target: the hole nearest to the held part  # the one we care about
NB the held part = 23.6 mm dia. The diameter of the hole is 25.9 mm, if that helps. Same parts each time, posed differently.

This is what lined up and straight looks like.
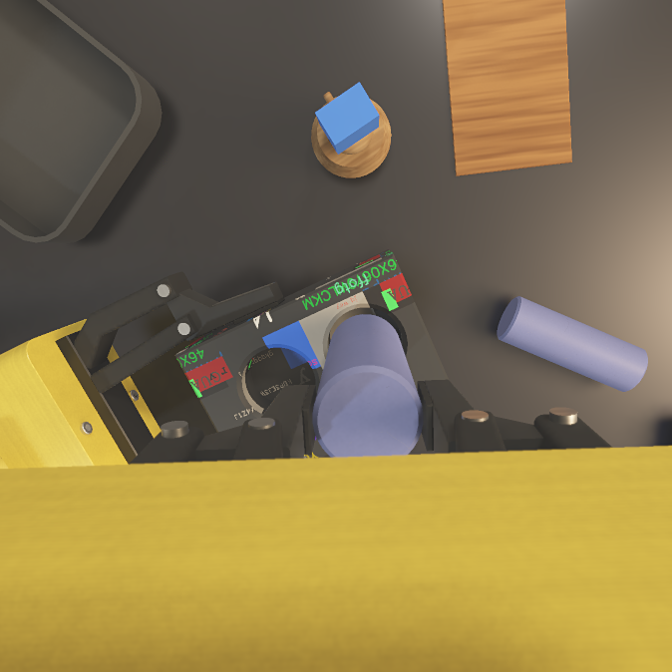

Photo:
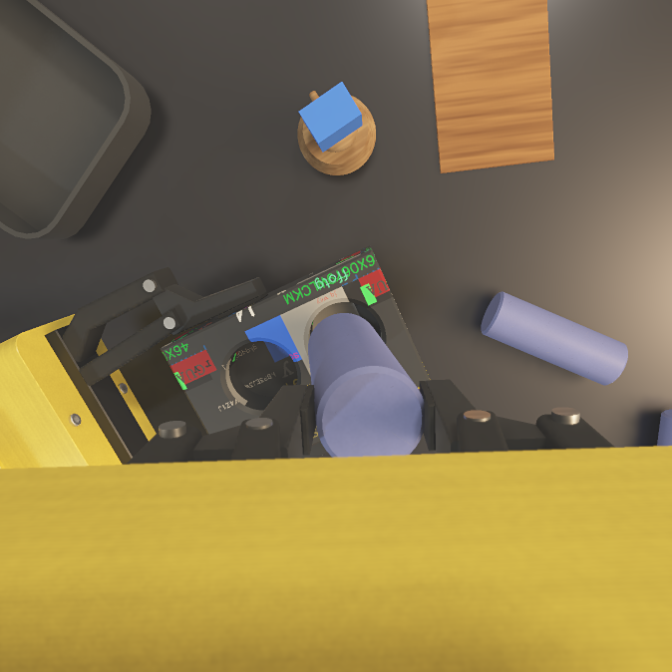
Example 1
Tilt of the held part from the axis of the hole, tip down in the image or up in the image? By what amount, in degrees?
0 deg

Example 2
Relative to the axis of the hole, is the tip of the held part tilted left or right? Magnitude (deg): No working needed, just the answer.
left, 7 deg

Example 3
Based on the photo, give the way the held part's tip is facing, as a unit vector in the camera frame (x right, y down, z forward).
[-0.11, -0.24, 0.97]

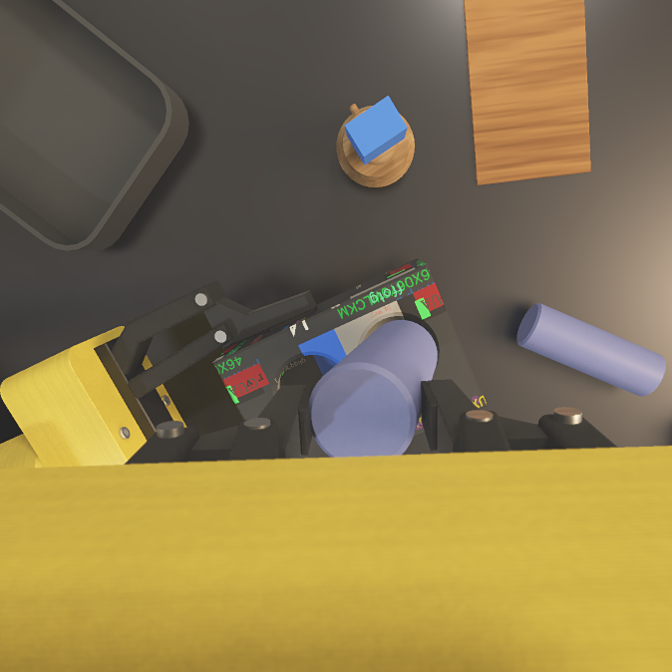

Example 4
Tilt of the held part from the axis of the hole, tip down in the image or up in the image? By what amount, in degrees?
down, 2 deg

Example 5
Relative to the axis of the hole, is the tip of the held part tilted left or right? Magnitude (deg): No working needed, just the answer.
right, 11 deg

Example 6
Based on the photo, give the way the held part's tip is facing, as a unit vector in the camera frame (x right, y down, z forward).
[0.20, -0.19, 0.96]

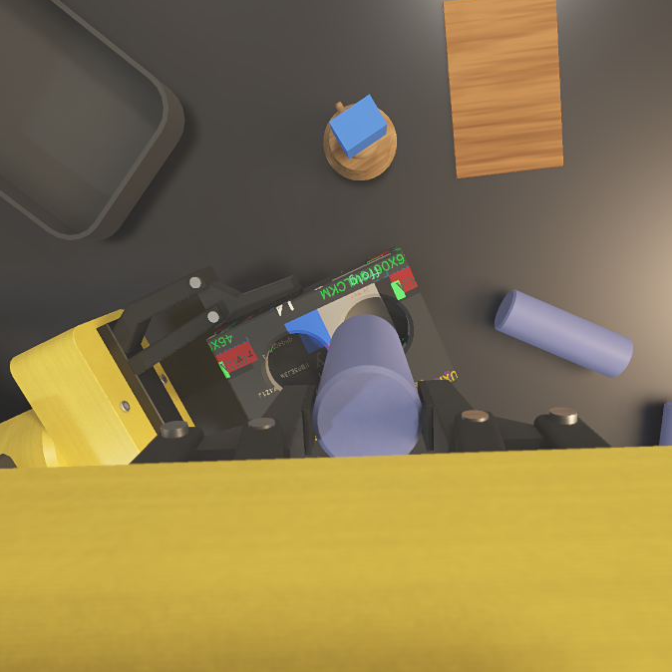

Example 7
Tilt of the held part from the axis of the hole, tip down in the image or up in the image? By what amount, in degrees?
0 deg

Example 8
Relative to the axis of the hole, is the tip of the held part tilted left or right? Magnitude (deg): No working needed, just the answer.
0 deg

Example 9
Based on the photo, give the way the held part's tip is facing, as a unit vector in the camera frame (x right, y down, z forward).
[0.01, -0.23, 0.97]
